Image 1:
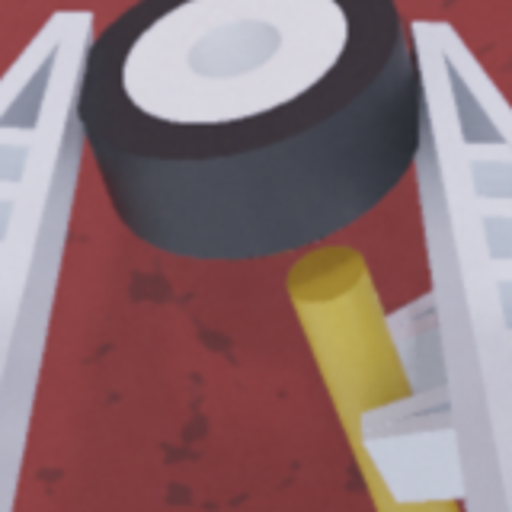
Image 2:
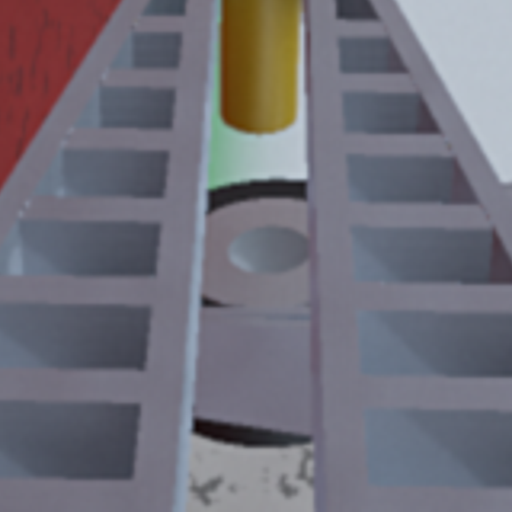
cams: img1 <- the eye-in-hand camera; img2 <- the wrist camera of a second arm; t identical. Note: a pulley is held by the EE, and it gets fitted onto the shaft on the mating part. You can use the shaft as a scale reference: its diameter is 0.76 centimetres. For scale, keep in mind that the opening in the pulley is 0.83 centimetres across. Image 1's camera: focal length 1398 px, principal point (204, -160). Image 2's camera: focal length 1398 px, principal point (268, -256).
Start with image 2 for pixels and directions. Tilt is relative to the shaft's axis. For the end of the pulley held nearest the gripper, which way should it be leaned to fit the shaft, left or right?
left
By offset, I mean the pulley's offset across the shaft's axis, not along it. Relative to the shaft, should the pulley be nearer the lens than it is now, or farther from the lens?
Nearer
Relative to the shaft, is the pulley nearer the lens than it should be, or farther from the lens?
Farther
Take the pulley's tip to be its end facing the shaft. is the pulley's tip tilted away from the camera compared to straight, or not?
yes
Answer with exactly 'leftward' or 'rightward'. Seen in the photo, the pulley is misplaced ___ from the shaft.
rightward
